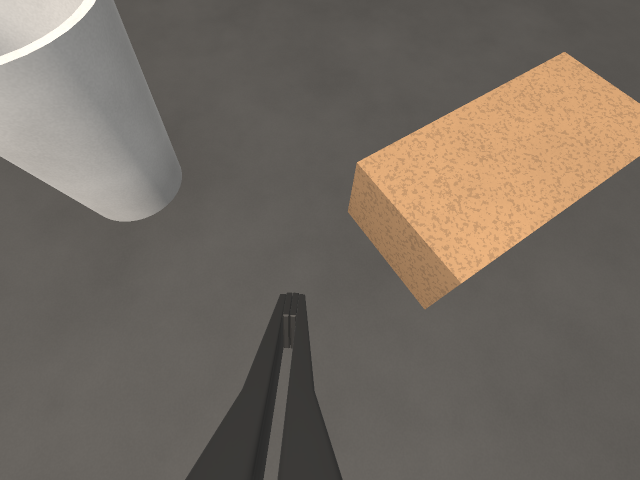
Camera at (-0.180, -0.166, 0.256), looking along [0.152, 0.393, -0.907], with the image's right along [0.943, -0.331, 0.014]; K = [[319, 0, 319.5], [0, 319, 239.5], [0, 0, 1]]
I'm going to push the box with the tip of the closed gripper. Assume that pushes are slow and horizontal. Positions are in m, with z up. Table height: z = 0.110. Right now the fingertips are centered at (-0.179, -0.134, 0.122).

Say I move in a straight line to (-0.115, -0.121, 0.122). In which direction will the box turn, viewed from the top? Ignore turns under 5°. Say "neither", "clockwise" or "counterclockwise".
neither
